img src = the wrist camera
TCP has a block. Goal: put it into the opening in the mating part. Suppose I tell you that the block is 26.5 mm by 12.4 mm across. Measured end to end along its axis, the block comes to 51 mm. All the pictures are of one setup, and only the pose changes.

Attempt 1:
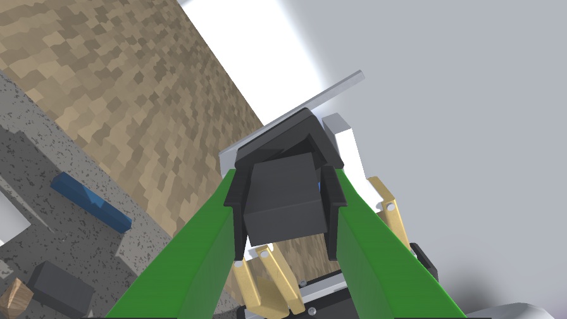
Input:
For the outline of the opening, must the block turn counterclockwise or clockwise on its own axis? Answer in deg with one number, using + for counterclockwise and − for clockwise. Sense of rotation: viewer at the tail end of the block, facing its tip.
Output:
19.1

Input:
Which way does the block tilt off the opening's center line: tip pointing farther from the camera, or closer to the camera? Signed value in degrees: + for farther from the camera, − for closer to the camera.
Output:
-1.9

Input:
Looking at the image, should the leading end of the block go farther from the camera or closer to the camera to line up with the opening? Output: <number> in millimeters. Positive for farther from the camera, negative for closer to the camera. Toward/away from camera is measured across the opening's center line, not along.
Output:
-1
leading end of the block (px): (285, 170)

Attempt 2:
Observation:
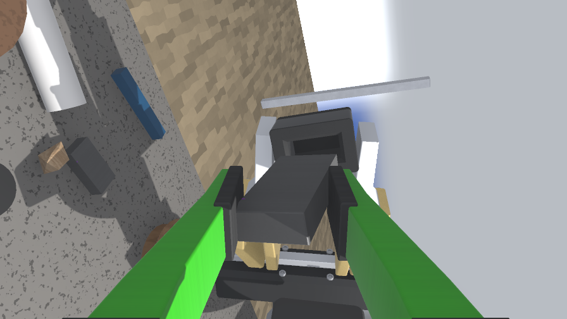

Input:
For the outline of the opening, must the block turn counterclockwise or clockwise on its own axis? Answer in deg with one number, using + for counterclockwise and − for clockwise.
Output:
1.5

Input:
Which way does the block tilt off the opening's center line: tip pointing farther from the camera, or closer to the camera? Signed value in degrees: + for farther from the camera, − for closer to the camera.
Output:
-4.7

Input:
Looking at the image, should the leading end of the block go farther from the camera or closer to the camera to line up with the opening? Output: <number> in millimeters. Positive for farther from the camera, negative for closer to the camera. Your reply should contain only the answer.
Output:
2
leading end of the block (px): (309, 167)

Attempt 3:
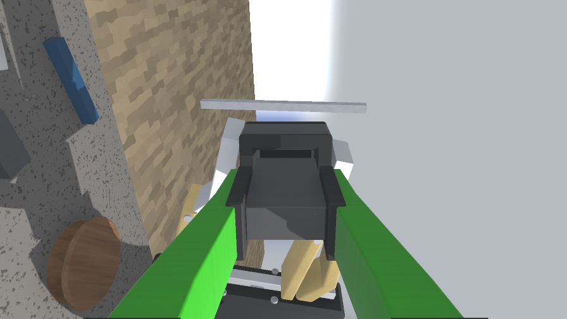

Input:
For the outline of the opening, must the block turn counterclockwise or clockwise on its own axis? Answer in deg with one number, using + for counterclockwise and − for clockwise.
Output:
0.0

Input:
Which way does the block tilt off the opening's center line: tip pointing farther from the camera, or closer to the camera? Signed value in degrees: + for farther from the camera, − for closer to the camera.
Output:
0.0

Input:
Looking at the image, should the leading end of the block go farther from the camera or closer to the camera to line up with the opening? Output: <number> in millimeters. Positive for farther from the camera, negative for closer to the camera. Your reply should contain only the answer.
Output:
0
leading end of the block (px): (285, 170)

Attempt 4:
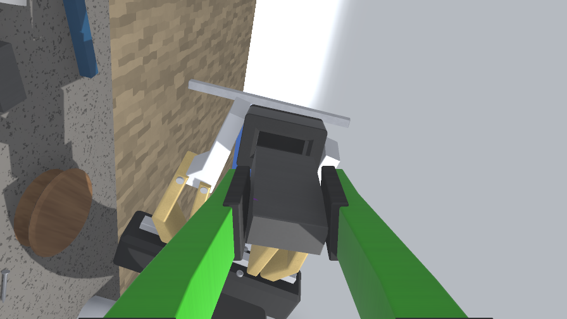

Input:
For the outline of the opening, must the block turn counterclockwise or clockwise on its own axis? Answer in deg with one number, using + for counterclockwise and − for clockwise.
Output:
1.2

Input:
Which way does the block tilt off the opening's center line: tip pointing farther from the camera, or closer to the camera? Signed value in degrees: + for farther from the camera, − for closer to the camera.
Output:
-9.4

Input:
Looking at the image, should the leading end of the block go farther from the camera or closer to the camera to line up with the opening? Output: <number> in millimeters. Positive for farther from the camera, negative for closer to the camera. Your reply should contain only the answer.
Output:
2
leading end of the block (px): (282, 162)

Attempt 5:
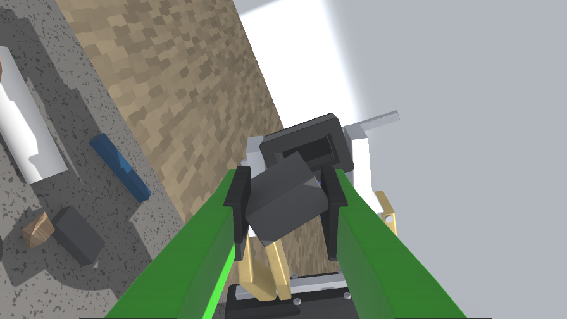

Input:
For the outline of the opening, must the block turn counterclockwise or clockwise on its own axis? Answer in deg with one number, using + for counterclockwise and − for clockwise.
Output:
-11.4

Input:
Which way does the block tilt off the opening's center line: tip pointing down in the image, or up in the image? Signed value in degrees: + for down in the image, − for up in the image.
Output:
1.9

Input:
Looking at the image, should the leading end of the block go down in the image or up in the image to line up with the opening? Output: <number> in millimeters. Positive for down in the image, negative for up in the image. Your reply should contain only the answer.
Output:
-4
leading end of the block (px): (279, 176)

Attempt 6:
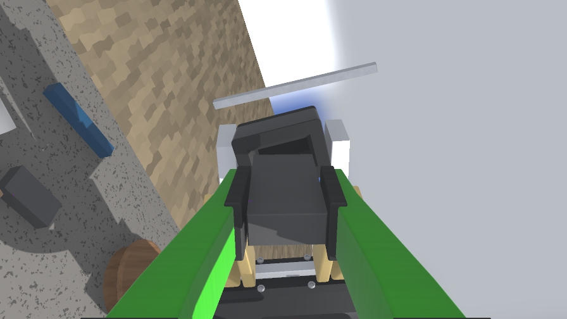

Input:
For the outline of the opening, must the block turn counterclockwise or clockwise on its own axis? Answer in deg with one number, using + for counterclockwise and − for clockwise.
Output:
14.5

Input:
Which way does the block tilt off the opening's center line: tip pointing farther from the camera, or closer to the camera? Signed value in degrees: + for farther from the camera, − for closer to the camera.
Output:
-1.8

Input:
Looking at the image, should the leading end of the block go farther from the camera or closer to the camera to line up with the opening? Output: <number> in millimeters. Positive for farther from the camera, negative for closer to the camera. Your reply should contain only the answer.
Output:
0
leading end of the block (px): (283, 166)
